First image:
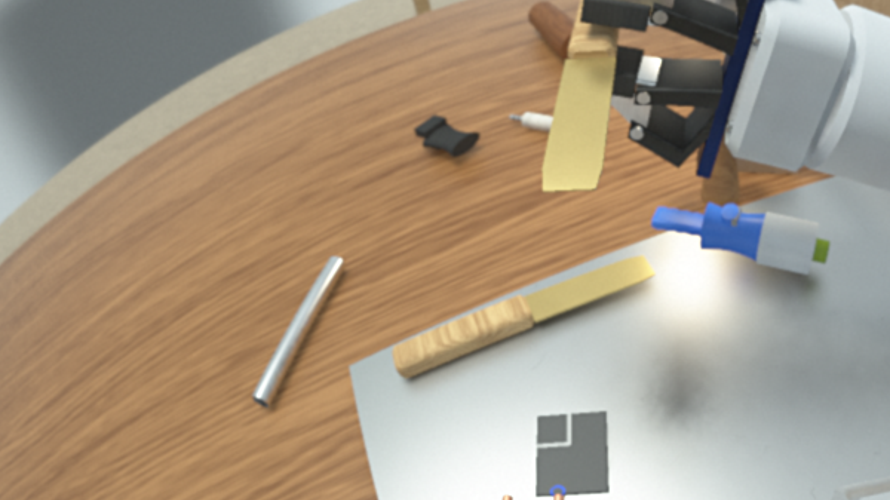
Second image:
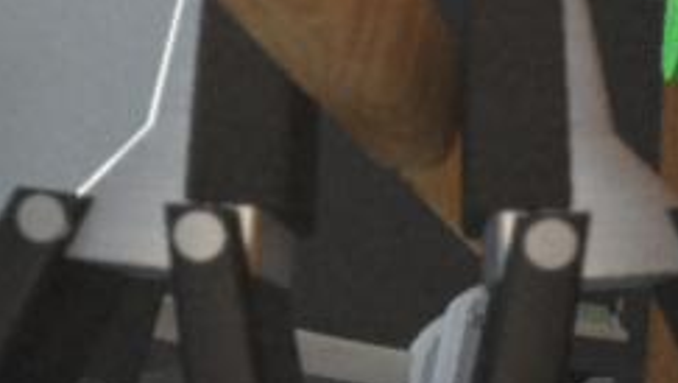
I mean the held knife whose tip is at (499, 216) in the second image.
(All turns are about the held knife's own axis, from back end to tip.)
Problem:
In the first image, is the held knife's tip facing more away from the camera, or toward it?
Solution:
toward
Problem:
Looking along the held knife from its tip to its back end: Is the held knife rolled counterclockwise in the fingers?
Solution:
yes
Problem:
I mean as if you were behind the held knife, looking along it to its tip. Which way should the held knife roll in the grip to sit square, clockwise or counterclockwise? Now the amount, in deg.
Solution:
counterclockwise, 12°
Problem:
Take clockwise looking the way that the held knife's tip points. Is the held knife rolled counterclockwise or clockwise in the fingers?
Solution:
clockwise
